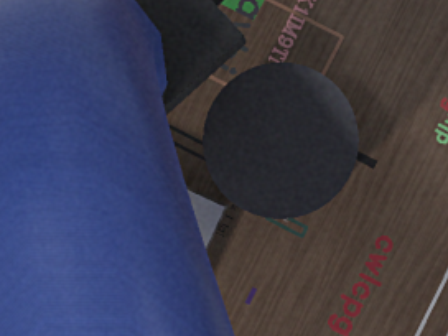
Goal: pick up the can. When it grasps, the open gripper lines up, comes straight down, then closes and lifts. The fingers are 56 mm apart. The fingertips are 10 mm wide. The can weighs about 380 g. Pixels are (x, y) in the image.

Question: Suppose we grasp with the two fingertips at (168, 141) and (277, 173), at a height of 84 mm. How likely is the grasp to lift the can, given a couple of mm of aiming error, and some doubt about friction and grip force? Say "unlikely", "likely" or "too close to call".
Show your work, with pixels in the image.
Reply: Way in: a finger hits the can at (294, 169).
Answer: unlikely
